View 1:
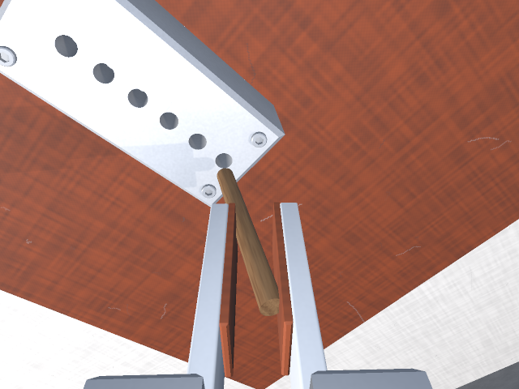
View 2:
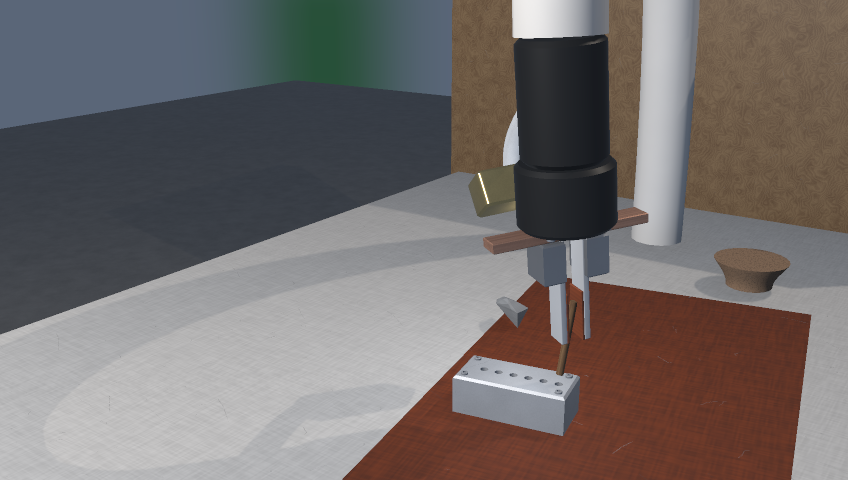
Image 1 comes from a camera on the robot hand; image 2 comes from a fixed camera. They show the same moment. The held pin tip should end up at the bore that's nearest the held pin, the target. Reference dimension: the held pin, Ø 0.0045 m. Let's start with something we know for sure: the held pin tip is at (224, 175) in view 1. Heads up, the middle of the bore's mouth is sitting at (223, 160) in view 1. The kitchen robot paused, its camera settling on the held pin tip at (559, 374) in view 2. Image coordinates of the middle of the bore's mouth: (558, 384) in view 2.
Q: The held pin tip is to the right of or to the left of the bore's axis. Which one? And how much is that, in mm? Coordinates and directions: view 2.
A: 0.3 mm right
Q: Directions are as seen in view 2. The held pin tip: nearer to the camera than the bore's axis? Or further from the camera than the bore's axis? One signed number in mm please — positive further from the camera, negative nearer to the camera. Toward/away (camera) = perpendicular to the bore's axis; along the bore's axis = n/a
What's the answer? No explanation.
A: -0.6
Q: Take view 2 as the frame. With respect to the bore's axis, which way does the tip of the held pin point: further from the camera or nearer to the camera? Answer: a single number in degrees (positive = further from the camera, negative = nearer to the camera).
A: -4
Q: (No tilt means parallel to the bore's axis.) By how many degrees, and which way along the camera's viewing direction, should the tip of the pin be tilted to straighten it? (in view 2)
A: 4° away from the camera
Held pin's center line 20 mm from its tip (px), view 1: (240, 218)
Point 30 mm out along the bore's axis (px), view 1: (228, 226)
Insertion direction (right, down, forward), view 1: [-0.11, -0.56, 0.82]
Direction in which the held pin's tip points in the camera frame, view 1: [-0.25, -0.55, 0.80]
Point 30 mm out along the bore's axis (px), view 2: (561, 338)
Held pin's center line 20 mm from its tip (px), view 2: (565, 343)
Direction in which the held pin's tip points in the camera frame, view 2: [-0.13, 0.95, 0.27]
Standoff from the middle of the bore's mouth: 6.9 mm
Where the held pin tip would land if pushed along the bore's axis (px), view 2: (559, 384)
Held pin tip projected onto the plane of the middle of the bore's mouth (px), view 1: (224, 162)
